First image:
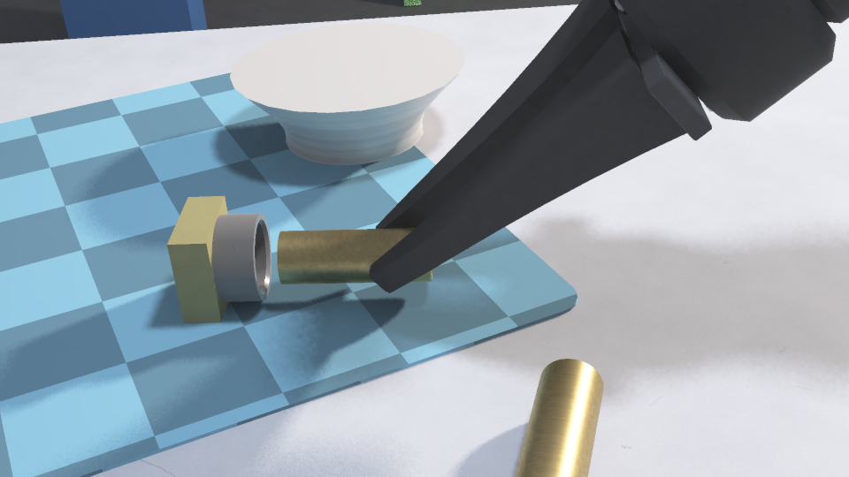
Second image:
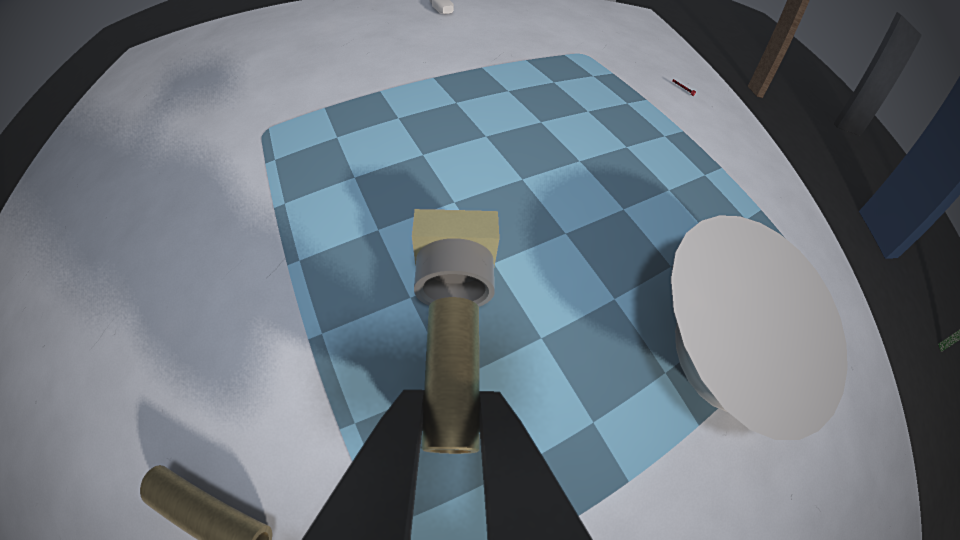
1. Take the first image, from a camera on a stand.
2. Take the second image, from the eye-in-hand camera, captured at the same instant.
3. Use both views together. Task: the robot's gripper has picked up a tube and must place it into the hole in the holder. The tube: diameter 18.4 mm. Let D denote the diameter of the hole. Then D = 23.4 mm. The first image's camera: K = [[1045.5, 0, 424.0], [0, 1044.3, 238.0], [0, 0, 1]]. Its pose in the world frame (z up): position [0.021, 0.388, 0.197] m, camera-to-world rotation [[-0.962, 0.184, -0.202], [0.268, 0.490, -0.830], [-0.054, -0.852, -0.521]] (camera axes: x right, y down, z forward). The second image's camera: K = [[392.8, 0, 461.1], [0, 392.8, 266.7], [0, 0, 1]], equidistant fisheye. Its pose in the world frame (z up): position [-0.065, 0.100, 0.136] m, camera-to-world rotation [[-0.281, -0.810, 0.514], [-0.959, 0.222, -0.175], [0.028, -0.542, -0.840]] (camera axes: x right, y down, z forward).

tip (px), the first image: x=282, y=257
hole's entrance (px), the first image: x=262, y=256
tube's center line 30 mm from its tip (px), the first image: x=369, y=255
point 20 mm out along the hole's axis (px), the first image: x=320, y=255
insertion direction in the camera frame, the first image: [-1.00, 0.03, 0.05]
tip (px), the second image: x=453, y=308
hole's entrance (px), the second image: x=454, y=292
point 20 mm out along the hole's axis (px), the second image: x=453, y=342
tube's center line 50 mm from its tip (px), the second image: x=450, y=447
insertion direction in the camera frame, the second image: [0.01, -0.84, 0.54]
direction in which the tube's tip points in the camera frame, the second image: [0.01, -0.85, 0.53]
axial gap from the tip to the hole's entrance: 6.6 mm
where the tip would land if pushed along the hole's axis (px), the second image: x=454, y=293
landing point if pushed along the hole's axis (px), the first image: x=263, y=258

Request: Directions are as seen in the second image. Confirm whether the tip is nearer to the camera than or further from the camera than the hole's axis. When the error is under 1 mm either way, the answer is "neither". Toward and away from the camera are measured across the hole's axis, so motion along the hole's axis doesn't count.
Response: neither

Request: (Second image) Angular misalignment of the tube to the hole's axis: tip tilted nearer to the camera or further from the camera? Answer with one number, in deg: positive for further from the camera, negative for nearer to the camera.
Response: -1
